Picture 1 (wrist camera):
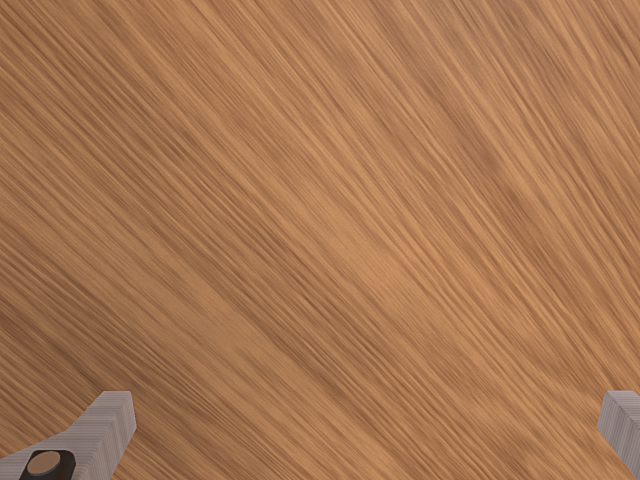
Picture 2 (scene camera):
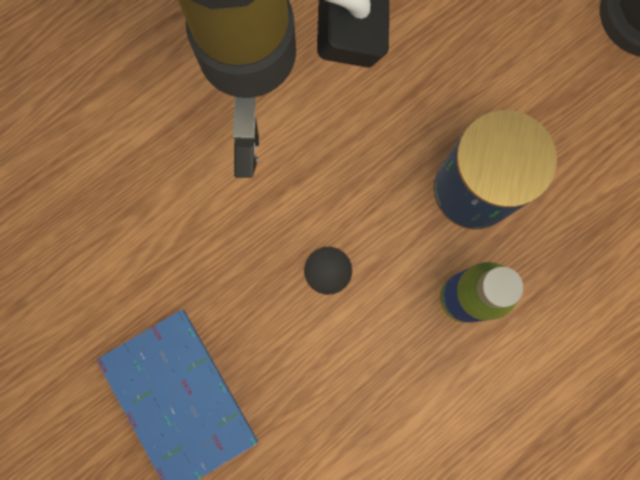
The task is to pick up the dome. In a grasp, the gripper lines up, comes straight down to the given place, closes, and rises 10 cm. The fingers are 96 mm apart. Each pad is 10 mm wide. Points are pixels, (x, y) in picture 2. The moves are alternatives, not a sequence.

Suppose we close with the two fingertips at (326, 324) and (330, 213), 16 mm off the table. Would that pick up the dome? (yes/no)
no

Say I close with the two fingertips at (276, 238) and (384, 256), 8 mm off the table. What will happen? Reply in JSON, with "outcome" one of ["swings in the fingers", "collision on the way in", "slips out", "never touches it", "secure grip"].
{"outcome": "slips out"}
